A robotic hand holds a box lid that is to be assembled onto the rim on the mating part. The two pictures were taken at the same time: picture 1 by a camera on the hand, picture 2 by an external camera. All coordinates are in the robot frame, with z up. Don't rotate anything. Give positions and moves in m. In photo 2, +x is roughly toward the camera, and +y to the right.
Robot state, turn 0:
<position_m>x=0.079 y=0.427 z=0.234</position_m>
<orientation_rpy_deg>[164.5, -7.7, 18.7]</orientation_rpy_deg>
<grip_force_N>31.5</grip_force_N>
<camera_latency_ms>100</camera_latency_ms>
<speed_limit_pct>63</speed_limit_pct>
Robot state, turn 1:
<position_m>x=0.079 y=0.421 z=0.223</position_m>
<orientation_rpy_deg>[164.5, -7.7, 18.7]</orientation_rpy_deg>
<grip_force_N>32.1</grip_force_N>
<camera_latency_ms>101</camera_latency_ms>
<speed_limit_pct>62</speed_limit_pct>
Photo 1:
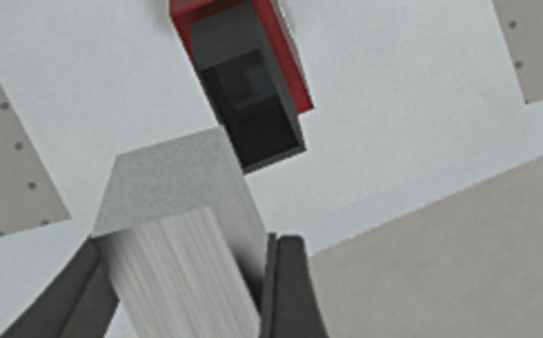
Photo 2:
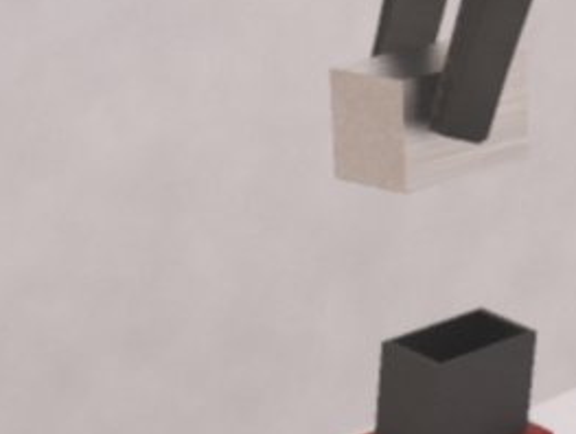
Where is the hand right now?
x=0.079 y=0.421 z=0.223
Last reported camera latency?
101 ms
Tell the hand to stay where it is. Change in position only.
x=0.000 y=0.000 z=0.000
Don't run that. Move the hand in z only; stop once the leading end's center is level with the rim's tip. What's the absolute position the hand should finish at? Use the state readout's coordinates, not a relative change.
x=0.079 y=0.421 z=0.193
